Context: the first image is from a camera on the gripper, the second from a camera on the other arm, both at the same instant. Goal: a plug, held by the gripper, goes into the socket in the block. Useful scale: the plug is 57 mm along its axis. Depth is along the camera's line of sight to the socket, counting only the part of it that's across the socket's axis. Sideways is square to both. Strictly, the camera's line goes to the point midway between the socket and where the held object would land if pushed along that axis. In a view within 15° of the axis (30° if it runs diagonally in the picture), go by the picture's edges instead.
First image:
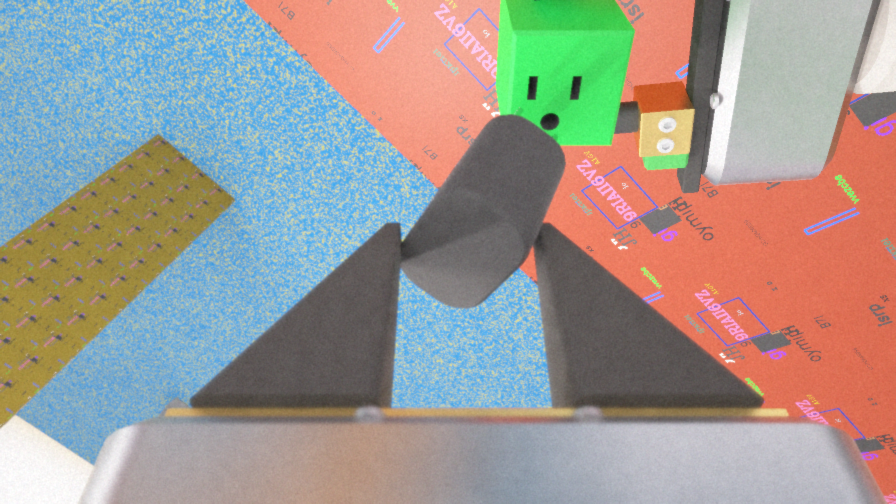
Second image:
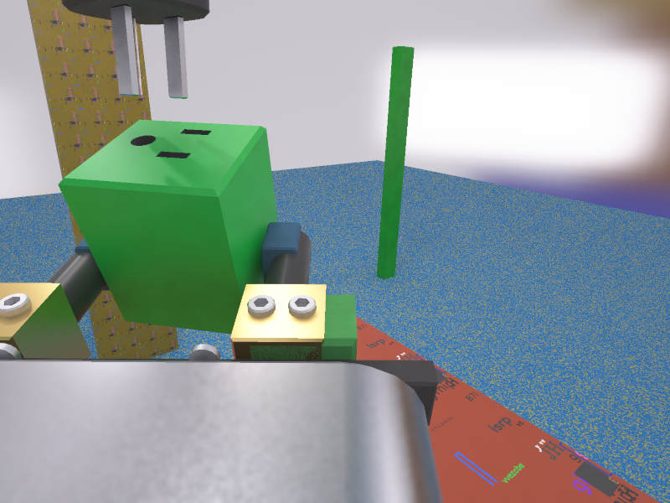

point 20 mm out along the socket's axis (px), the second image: (140, 54)
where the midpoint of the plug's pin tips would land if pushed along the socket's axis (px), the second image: (152, 125)
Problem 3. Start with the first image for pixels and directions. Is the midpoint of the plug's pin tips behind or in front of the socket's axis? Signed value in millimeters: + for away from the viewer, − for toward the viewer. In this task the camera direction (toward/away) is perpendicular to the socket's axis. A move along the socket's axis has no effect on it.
5
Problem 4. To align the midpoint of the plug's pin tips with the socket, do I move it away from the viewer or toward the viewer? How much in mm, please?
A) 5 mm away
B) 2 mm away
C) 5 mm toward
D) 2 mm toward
C
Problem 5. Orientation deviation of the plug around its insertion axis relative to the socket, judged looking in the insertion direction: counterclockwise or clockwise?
clockwise
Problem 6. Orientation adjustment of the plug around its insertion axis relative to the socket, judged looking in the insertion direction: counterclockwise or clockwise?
counterclockwise
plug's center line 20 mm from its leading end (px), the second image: (136, 6)
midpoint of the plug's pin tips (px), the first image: (523, 140)
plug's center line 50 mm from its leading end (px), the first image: (467, 239)
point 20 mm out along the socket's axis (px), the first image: (562, 138)
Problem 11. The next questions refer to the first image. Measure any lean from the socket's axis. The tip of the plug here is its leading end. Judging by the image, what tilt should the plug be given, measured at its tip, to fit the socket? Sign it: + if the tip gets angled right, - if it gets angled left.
-20°
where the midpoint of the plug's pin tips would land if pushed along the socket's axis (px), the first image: (521, 127)
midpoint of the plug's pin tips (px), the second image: (144, 96)
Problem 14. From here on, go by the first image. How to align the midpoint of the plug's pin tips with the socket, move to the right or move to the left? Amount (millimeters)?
right, 11 mm
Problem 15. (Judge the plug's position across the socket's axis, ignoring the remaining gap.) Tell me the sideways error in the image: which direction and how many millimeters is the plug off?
Left, 11 mm
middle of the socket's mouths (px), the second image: (165, 141)
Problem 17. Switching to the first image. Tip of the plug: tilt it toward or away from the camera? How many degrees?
Toward, 7°
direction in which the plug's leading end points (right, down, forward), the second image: [-0.05, 0.95, 0.32]
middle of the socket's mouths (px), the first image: (552, 104)
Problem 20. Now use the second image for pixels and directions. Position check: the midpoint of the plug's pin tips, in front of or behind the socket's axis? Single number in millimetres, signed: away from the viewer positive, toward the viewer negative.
12
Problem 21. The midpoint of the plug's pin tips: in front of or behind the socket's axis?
behind
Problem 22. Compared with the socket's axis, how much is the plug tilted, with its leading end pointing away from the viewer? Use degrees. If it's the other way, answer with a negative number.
-18
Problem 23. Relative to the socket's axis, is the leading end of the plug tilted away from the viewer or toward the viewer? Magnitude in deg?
toward, 18°
